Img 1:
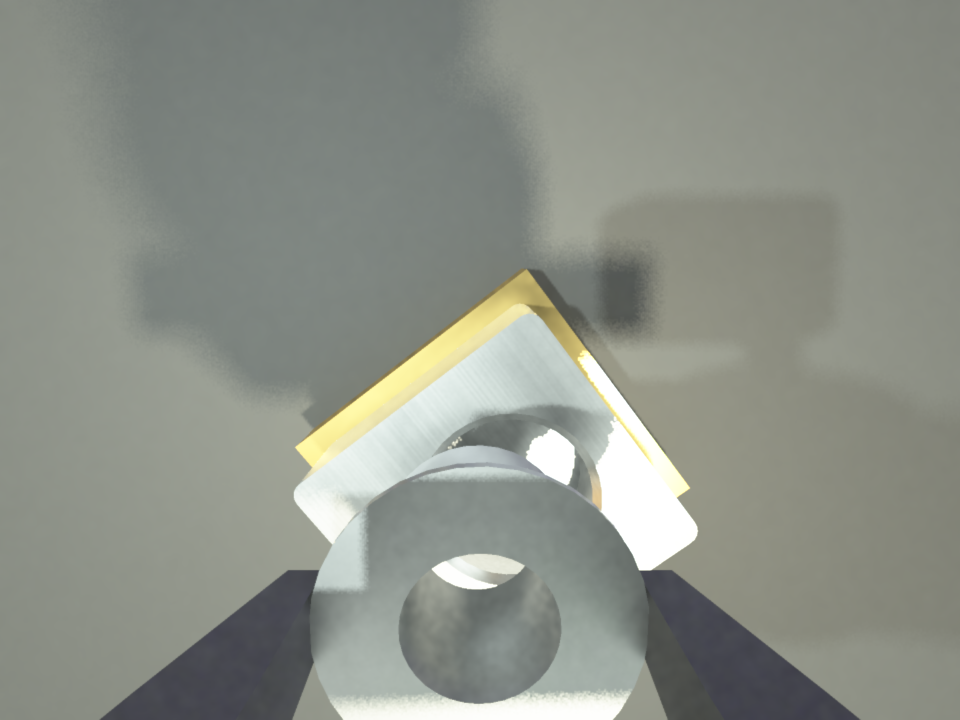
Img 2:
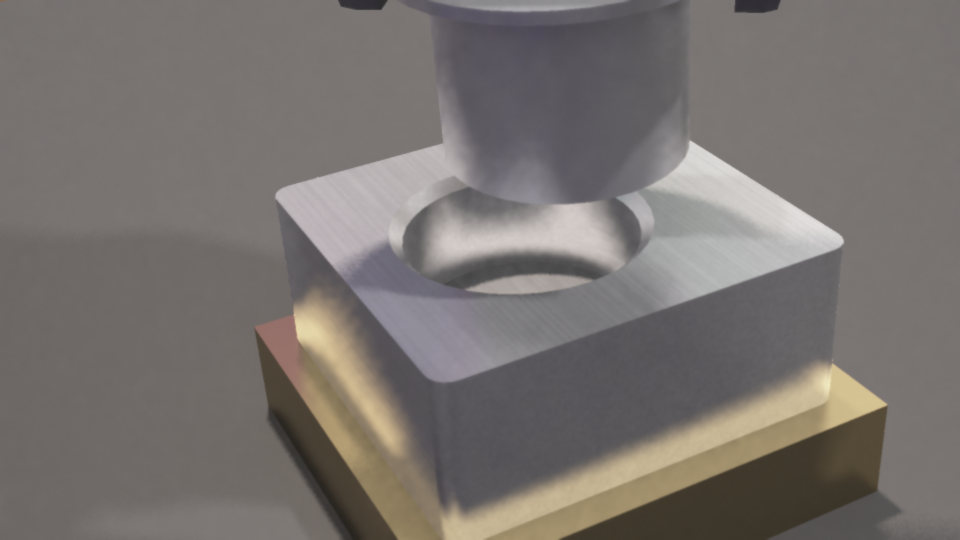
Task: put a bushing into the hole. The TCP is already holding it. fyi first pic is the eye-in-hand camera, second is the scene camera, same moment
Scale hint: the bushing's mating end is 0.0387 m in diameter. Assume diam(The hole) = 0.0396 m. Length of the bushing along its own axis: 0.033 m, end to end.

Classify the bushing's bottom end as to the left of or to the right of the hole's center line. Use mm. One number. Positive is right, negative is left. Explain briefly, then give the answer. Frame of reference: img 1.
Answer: Leading end at [477, 534], hole at [510, 502]
Gap along the axis ≈ 14.6 mm
Pushed straight in, it lands at [477, 504]
Its miss has a component of 33.3 px left
Scale that way ≈ 4.22 px/mm
Offset = 33.3 / 4.22 = 7.9 mm
Answer: -7.9
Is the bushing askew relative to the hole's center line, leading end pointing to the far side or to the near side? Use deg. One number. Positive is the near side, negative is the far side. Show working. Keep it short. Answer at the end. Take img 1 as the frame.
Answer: If it were straight, the bushing would be seen about 27° from end-on
It's seen about 26° from end-on
Its rear end leans 27 - 26 = 1° to the near side, so its leading end points to the far side
Answer: -1
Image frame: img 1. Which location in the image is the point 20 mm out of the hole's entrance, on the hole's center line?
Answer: [516, 544]
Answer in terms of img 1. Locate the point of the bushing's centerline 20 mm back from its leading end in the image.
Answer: [478, 585]
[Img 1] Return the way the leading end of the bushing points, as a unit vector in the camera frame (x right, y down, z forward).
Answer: [-0.02, -0.14, 0.99]
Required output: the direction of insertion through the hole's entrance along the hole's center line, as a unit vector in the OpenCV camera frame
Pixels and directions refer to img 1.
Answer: [0.00, -0.17, 0.98]
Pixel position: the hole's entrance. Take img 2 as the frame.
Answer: [520, 223]
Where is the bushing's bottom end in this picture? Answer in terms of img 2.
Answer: [566, 142]
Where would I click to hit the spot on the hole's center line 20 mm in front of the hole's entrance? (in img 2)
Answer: [515, 111]
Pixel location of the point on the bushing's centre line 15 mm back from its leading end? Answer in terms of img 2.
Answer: [561, 55]
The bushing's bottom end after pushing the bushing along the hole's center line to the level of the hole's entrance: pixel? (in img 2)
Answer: [568, 223]
